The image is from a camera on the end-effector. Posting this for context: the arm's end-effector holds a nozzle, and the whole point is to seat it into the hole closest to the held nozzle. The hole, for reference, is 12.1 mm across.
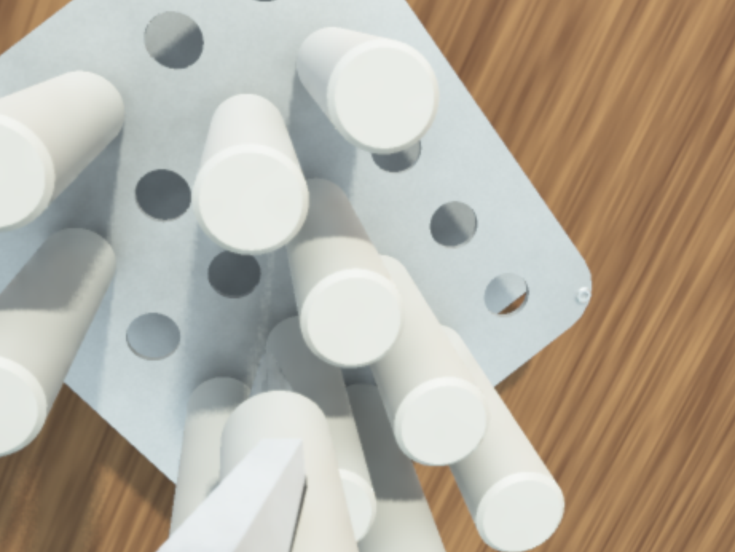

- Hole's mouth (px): (234, 274)
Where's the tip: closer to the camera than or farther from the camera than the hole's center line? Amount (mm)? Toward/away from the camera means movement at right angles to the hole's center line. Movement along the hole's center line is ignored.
Farther, 3 mm
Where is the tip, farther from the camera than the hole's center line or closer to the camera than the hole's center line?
Farther
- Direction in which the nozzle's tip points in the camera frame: [-0.24, -0.26, 0.93]
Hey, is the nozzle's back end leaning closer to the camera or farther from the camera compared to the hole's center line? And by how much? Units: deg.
Closer, 2 deg
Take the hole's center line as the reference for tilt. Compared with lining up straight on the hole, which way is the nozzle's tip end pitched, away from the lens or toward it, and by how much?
Away from the lens, 2°
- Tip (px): (267, 358)
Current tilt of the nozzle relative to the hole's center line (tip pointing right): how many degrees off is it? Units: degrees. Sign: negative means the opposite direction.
-1
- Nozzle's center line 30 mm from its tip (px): (275, 430)
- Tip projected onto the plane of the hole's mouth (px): (262, 287)
